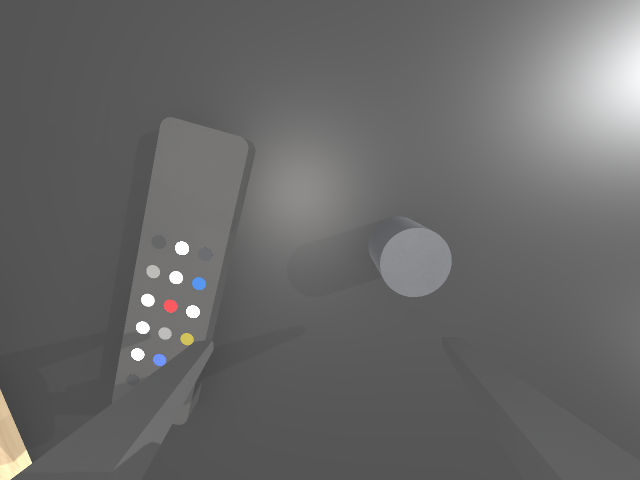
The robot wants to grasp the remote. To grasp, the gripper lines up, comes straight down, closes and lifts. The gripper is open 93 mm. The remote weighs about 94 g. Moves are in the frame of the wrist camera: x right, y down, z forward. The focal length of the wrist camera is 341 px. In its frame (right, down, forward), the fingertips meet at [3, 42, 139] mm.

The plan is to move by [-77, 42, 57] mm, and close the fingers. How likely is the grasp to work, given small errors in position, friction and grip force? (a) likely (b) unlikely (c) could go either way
a

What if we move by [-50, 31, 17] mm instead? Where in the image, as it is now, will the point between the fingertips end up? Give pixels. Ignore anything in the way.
[216, 400]

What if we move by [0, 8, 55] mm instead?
[325, 327]
